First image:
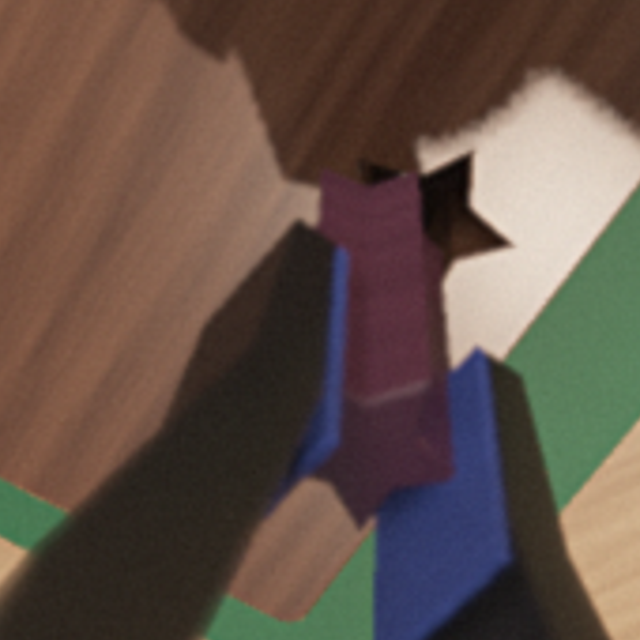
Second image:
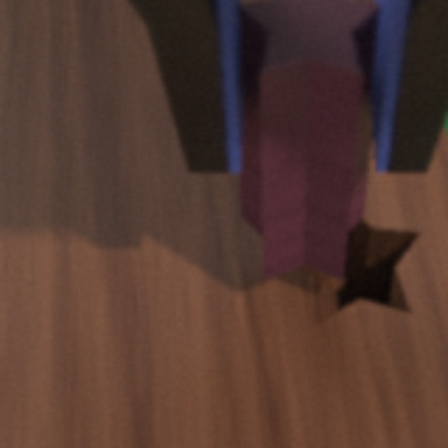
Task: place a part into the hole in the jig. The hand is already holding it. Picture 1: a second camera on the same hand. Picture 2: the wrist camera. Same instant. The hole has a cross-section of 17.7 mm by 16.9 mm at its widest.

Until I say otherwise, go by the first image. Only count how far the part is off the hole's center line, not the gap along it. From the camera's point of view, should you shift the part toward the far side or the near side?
The far side

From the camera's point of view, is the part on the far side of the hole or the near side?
The near side

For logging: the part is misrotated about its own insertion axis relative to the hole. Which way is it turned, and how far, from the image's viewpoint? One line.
clockwise 7 degrees

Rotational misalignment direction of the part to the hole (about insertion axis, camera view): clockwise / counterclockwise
clockwise

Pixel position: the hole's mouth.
(420, 225)

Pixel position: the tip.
(366, 226)

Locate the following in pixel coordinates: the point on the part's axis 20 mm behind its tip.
(365, 336)

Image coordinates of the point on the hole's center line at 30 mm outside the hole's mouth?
(428, 395)

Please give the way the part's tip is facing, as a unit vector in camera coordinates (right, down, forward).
[0.10, -0.40, 0.91]

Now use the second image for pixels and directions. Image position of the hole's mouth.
(352, 259)

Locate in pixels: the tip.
(302, 235)

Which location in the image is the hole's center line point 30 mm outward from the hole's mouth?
(368, 104)

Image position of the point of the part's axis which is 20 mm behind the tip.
(306, 129)

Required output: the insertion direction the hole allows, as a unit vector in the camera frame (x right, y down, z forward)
[0.02, 0.63, 0.77]

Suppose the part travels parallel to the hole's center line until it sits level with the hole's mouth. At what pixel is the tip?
(301, 264)

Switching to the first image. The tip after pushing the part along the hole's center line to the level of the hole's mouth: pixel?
(367, 195)

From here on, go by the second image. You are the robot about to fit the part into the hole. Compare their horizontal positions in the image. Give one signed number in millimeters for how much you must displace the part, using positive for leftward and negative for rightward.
-6 mm

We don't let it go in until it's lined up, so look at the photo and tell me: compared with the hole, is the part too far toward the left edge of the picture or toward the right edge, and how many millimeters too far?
Toward the left edge, 6 mm

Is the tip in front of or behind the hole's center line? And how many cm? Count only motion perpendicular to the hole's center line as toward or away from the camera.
0.1 cm in front
